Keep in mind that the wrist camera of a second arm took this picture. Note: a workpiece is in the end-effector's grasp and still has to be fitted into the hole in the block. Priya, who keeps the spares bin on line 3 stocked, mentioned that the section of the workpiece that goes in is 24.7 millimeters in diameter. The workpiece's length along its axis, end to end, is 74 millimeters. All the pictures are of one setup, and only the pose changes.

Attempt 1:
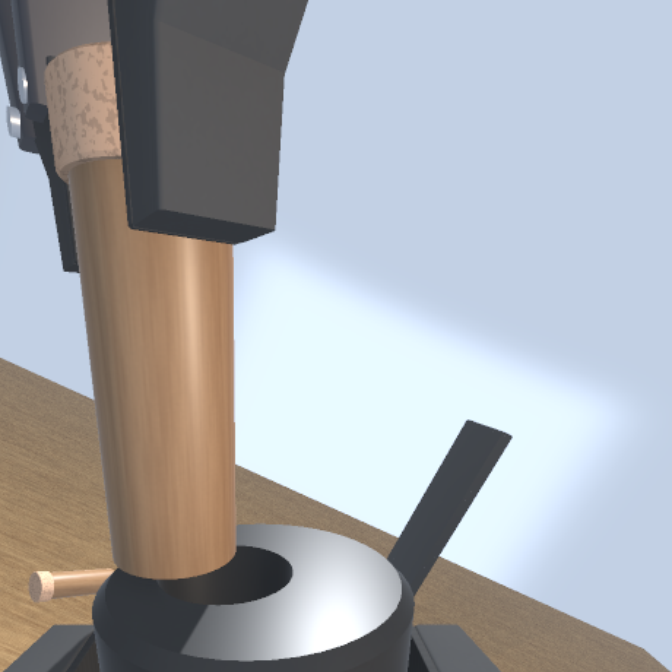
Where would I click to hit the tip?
[175, 549]

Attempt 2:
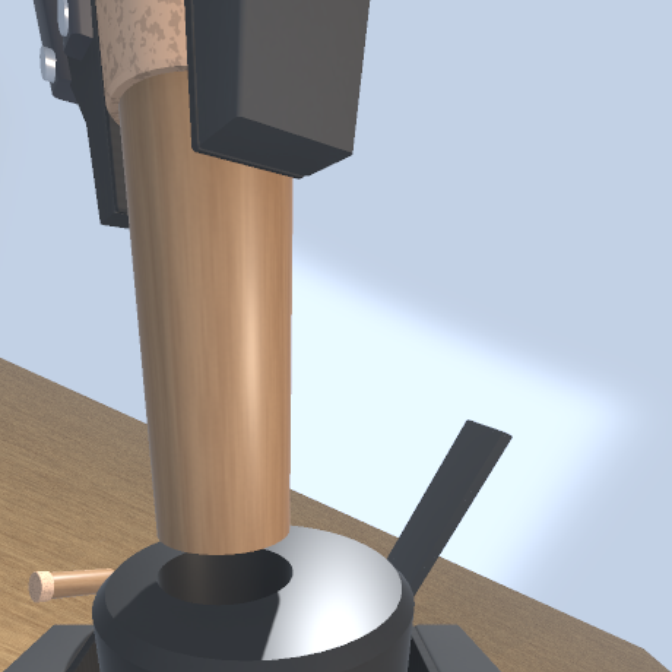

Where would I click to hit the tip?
[224, 528]

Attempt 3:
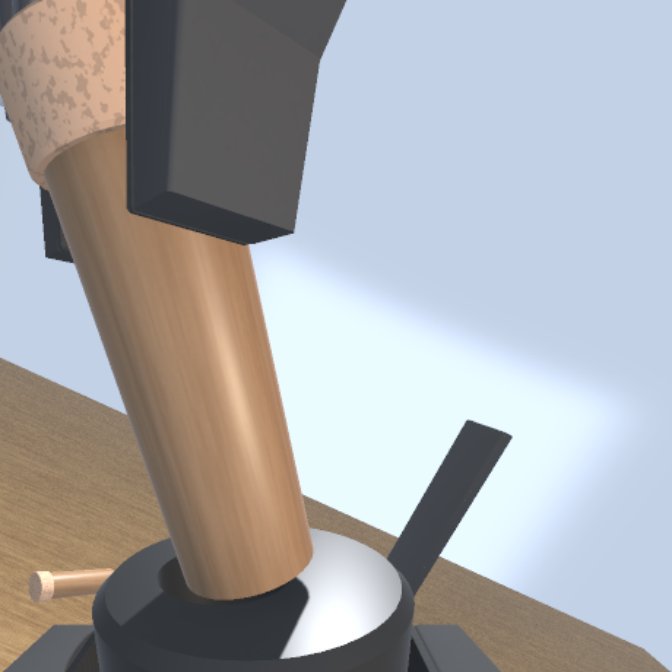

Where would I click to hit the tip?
[249, 560]

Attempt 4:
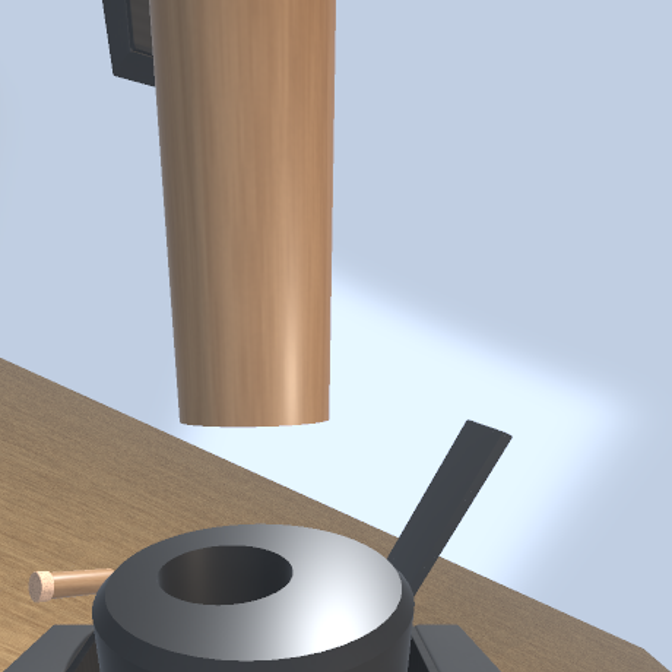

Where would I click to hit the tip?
[254, 419]
